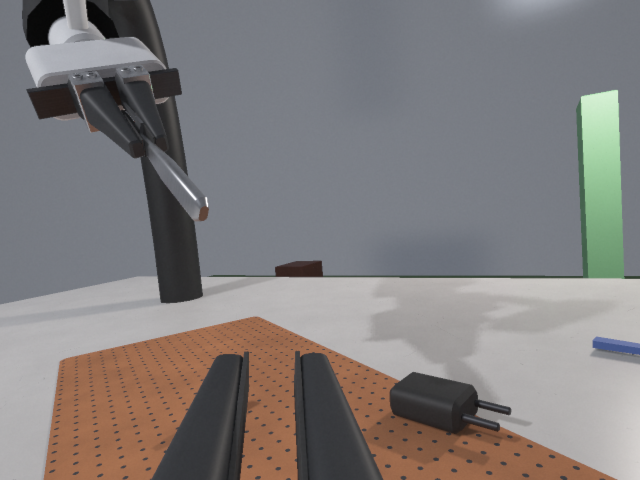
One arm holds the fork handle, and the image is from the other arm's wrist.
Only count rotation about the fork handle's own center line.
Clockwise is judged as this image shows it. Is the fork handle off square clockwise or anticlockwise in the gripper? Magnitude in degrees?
Clockwise, 18°
